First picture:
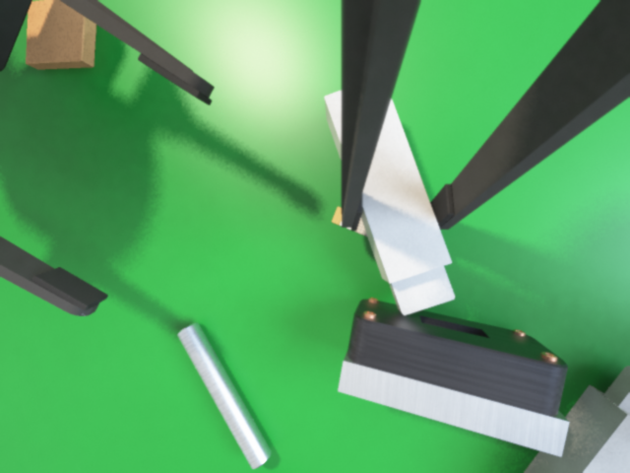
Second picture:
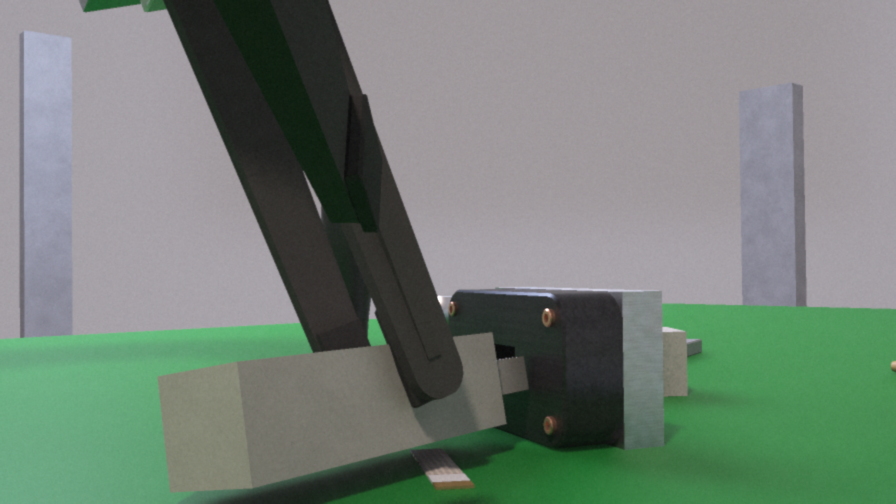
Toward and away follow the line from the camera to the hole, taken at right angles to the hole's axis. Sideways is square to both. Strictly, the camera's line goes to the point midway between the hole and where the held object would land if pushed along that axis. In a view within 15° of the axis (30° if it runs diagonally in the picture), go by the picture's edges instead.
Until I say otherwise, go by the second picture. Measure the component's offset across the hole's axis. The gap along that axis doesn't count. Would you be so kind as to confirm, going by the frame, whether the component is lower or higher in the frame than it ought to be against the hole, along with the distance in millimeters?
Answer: Lower, 3.0 mm
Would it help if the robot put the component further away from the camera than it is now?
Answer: Yes
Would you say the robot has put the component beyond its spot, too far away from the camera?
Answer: No
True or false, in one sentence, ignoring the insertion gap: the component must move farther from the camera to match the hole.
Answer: True, it must move farther from the camera.
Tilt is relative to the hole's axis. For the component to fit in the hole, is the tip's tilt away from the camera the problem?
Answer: Yes
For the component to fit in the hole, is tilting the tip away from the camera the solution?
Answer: No
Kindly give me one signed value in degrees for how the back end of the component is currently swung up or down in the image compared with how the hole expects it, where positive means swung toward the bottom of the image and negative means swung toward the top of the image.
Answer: +4°
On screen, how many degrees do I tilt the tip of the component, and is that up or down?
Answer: 4°, down
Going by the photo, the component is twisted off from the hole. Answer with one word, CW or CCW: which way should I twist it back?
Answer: CW
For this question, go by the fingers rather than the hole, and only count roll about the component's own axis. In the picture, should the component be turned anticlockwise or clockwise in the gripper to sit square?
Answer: anticlockwise
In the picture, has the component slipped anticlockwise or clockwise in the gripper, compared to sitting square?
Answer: clockwise
